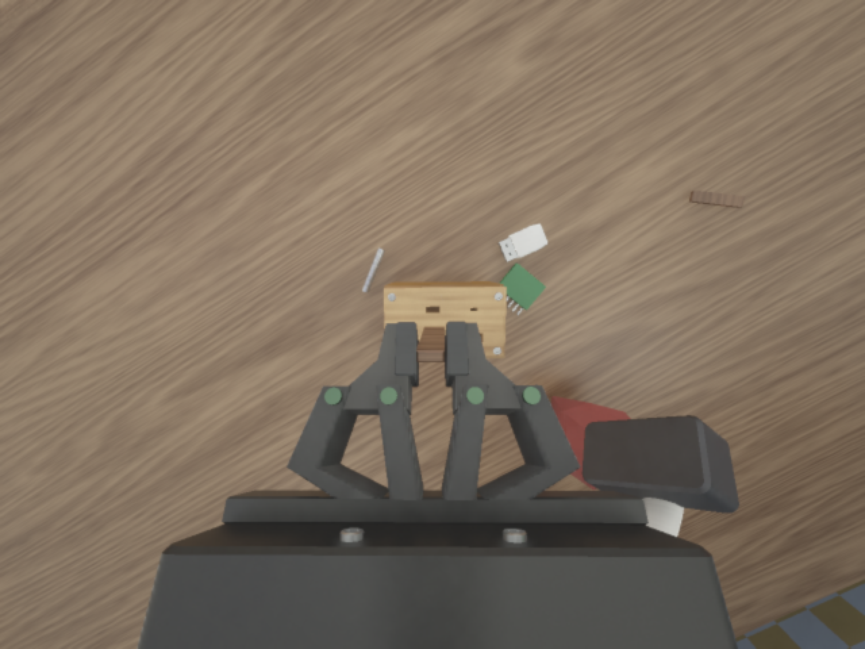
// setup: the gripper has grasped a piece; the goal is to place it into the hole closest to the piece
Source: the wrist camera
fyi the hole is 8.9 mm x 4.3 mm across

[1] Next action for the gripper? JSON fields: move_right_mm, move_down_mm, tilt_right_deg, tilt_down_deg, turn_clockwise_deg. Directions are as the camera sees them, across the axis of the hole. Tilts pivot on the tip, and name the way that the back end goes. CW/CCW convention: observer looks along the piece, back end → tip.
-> {"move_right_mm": -0.2, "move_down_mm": 0.2, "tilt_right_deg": 2, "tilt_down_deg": 0, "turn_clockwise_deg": 0}

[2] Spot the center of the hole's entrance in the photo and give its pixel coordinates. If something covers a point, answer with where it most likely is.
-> (432, 309)

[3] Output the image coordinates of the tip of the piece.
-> (434, 330)

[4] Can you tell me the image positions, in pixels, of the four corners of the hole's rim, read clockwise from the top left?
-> (425, 306), (439, 306), (439, 313), (426, 313)

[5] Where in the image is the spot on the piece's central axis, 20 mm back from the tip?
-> (432, 341)

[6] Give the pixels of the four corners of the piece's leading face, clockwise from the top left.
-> (425, 327), (442, 327), (442, 333), (425, 333)

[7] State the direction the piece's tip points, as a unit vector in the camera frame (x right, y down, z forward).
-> [0.05, -0.14, 0.99]

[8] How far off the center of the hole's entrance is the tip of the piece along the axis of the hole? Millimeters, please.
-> Unclear when looking along the axis: probably 54 to 75 mm. A side view would help.

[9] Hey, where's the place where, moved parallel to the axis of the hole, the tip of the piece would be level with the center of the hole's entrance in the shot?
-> (433, 309)

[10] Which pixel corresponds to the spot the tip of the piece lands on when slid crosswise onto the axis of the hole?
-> (433, 330)
